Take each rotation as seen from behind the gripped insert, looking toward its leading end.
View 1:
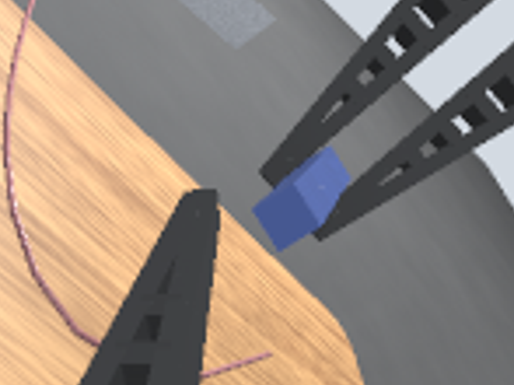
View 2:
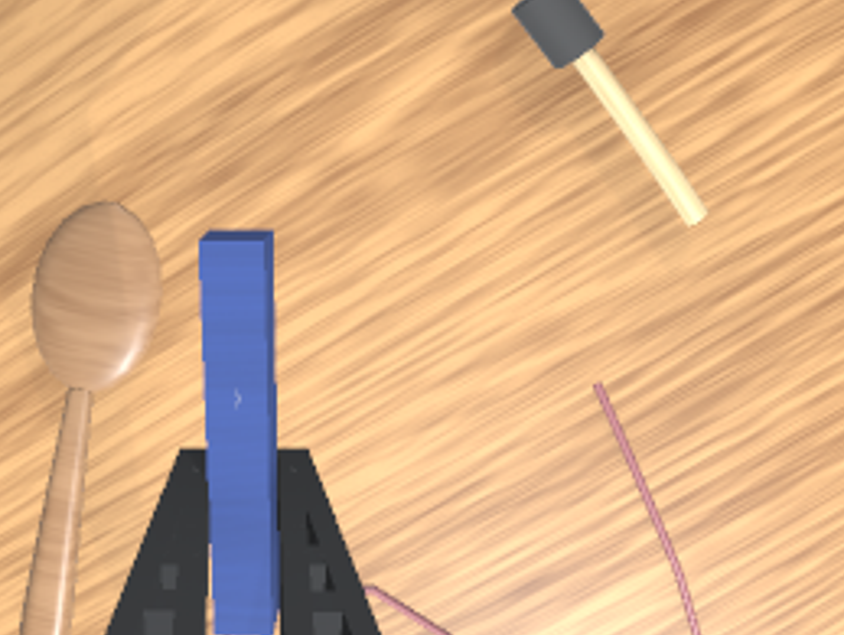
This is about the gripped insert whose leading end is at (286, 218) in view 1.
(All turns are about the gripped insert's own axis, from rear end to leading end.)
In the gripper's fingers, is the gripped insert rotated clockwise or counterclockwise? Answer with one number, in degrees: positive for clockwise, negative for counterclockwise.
-9
